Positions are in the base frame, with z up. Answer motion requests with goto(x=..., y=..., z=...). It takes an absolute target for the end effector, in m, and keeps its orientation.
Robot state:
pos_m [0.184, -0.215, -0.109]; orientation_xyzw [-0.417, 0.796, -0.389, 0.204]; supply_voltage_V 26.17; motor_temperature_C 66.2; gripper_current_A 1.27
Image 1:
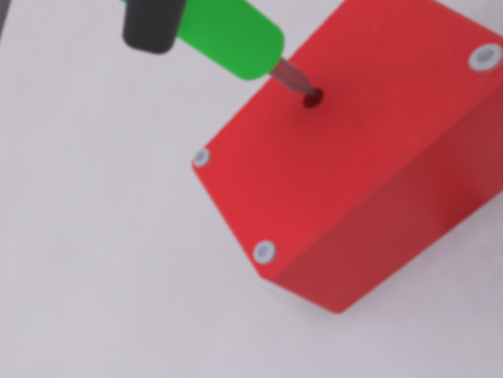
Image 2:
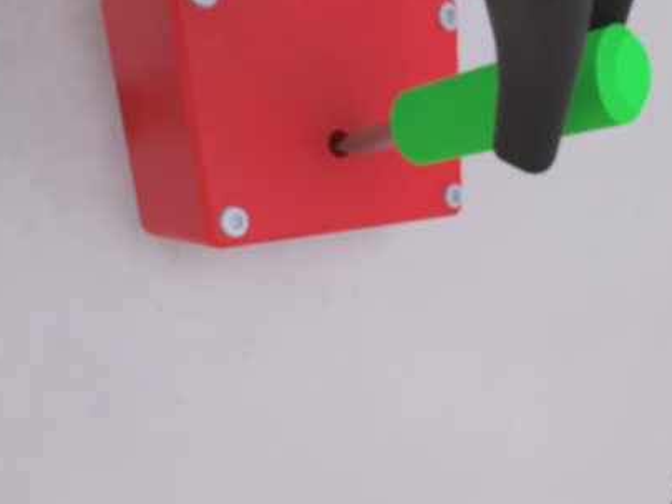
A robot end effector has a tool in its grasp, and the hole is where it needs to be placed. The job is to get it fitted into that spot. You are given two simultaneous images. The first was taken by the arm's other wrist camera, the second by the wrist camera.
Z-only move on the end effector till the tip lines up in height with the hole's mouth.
goto(x=0.184, y=-0.215, z=-0.109)
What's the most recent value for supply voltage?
26.17 V
